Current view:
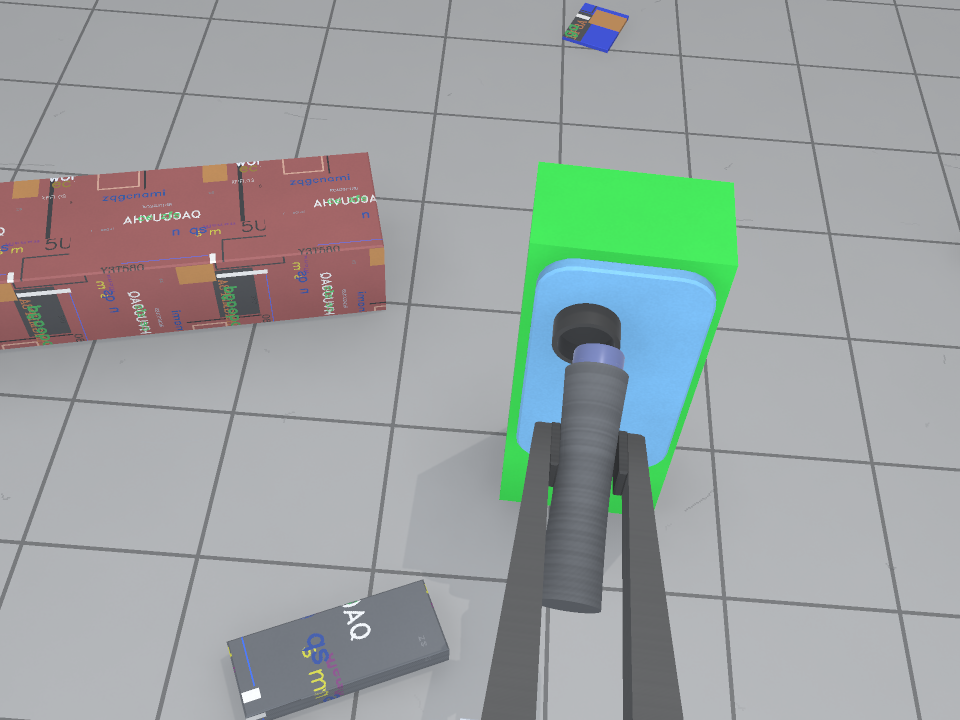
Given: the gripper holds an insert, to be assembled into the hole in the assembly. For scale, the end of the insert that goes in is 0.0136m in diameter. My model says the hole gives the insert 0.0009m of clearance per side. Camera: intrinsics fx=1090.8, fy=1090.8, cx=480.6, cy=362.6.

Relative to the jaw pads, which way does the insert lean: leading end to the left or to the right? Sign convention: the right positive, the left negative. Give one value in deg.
2

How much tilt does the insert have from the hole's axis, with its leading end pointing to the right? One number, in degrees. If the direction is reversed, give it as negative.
4

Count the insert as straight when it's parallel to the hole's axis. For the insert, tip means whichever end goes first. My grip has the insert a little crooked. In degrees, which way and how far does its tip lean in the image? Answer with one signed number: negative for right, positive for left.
-4°

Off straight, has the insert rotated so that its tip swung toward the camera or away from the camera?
Toward the camera

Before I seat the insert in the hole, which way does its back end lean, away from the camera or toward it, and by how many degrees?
Away from the camera, by 17 degrees.

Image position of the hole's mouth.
[585, 345]

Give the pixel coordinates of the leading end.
[599, 352]

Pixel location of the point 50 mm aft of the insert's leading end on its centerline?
[575, 537]

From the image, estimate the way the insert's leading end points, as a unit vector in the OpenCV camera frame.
[0.16, -0.93, 0.34]

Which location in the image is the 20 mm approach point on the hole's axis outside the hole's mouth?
[582, 406]

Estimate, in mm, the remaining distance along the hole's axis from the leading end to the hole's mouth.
2.1 mm

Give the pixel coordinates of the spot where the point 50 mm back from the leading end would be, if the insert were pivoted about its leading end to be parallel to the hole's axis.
[591, 516]

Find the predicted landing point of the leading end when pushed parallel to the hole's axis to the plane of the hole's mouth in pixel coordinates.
[599, 346]

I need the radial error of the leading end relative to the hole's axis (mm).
3.7 mm
